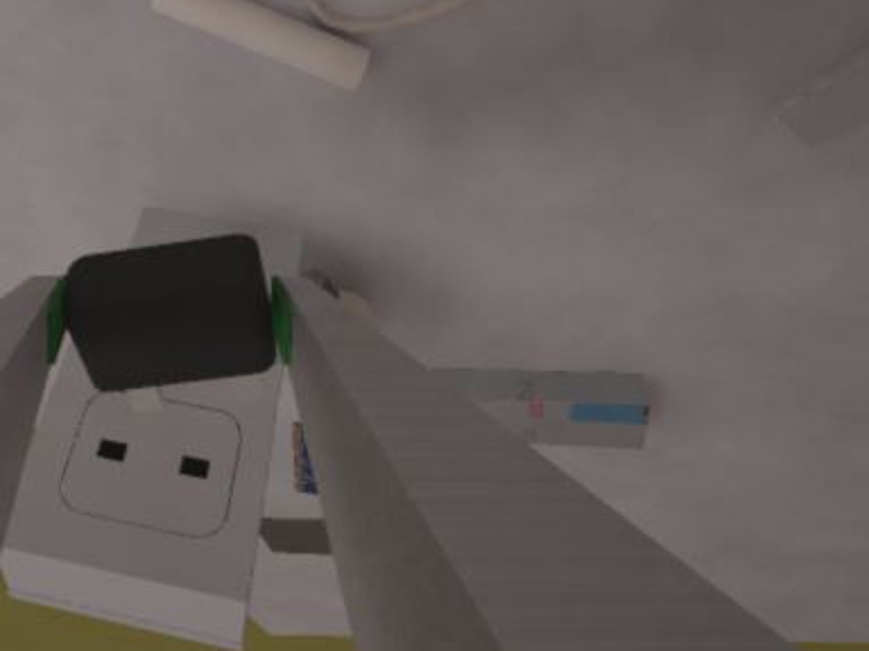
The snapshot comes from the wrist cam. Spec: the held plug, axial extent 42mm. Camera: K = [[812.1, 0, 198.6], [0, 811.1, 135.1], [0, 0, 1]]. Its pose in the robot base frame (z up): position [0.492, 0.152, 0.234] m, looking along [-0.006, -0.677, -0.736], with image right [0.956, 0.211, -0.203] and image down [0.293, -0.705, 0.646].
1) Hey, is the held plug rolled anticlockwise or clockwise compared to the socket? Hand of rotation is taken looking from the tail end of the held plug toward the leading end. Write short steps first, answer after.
Across its leading end, its midline runs from [135, 405] to [264, 390]
Matched to the socket, that would run from [138, 393] to [264, 403]
So it's rolled about 13° anticlockwise
=> anticlockwise
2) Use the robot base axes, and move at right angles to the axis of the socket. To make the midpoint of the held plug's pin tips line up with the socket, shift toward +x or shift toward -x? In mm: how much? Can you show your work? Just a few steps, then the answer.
Move to the right ≈ -11.3 mm, along [0.95, 0.20, -0.24]
Move further from the camera ≈ 8.9 mm, along [-0.24, -0.05, -0.97]
x: -11.3 × 0.95 + 8.9 × -0.24 = -12.9 mm
=> -x, 12.9 mm
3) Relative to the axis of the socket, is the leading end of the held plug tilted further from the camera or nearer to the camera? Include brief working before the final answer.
If it were straight, the held plug would be seen about 31° from end-on
It's seen about 35° from end-on
Its tail end leans 35 - 31 = 4° further from the camera, so its leading end points nearer to the camera
=> nearer
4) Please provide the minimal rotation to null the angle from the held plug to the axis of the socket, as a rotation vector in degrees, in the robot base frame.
[0, 0, -11]
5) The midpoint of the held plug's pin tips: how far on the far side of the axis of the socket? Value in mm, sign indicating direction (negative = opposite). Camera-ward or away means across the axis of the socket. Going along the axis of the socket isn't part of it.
-8.9
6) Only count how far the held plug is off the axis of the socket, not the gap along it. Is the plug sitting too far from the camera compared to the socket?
No
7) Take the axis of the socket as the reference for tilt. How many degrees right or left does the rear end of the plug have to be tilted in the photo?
11° right.
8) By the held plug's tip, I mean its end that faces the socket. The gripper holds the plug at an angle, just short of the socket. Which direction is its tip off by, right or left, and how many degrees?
Right, 11 degrees
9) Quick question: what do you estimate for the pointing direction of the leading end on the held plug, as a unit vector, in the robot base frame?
[0.40, -0.92, 0.00]
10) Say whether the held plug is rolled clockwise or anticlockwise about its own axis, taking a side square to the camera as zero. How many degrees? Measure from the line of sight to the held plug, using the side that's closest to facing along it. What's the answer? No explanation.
clockwise, 15°
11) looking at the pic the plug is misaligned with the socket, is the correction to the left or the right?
to the left
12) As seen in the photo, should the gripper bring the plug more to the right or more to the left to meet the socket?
It should bring it more to the left.
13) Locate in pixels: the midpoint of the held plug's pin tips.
[199, 398]
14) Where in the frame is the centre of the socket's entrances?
[153, 458]
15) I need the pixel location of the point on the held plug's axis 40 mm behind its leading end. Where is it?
[160, 276]
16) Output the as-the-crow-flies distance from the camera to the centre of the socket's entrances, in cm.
22.7 cm
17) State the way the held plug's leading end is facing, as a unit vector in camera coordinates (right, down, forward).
[0.18, 0.76, 0.62]
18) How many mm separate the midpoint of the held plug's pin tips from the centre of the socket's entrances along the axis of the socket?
43.6 mm
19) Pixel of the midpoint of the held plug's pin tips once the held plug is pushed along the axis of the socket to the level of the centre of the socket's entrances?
[197, 490]
